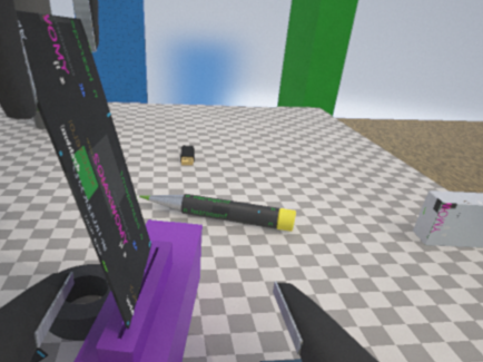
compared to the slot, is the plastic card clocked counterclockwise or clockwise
counterclockwise
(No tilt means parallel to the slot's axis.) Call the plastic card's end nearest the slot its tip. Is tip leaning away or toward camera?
toward
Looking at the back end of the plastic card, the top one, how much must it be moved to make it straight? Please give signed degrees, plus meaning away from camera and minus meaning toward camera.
-5.7°
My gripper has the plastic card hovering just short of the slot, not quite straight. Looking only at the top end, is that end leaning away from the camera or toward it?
Away from the camera.
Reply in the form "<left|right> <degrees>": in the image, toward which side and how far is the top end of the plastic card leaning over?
left 12.8
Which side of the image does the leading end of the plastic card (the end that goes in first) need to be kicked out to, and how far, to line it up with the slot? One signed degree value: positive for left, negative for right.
12.8°
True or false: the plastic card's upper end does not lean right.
true
